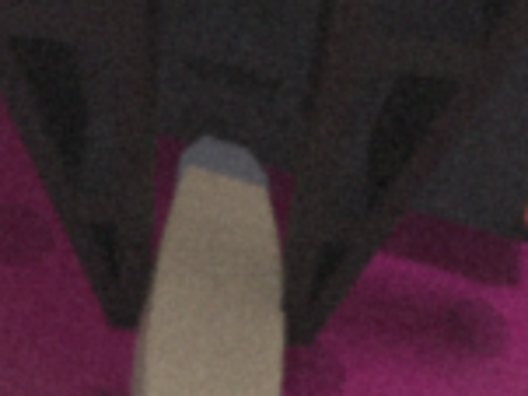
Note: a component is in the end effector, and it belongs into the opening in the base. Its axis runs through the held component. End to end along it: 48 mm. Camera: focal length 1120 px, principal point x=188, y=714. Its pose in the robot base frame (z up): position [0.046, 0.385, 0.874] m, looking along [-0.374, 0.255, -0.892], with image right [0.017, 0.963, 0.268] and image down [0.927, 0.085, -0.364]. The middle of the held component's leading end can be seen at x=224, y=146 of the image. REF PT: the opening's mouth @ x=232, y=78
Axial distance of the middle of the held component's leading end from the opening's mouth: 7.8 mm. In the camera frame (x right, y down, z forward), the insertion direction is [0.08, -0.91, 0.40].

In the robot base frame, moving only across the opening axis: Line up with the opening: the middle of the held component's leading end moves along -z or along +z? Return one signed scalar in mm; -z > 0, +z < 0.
-1.5

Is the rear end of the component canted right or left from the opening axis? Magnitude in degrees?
0 degrees

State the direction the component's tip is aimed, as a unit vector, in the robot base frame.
[-1.00, 0.10, -0.02]

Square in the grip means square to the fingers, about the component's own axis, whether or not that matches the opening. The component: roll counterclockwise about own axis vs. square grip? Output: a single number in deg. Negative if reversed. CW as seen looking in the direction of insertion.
-13

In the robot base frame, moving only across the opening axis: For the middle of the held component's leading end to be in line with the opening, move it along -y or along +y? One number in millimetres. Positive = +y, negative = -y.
-0.2

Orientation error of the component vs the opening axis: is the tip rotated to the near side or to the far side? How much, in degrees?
1 degree to the far side

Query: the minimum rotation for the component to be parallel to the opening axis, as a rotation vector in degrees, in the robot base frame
[0, 1, 0]

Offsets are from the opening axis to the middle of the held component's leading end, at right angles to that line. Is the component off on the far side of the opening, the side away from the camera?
Yes

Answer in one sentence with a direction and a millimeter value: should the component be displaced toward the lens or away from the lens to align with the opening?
It should be displaced 1.5 mm toward the lens.

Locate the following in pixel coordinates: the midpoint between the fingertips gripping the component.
x=211, y=313

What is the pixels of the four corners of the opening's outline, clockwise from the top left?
x=190, y=52, x=281, y=80, x=272, y=104, x=183, y=76

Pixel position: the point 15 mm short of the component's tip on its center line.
x=215, y=257

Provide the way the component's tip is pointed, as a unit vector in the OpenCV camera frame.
[0.07, -0.91, 0.41]

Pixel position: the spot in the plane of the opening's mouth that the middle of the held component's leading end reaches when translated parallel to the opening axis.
x=229, y=92
